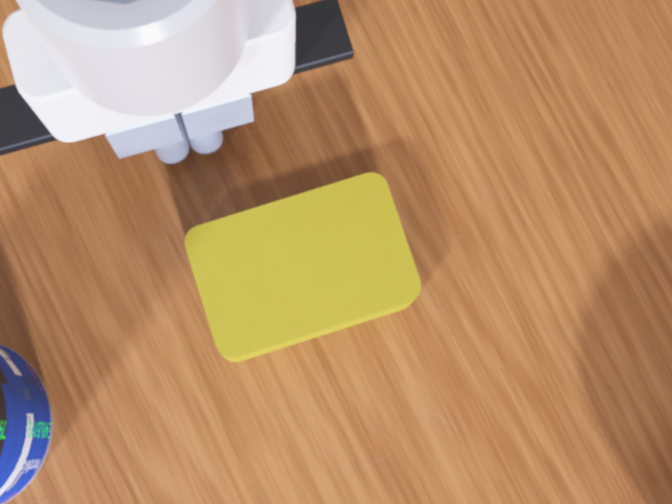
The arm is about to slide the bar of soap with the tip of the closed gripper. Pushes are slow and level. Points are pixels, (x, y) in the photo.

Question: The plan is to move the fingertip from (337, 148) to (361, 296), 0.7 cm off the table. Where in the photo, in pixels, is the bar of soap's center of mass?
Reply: (302, 268)

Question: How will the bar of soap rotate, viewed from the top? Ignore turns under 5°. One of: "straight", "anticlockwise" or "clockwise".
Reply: clockwise
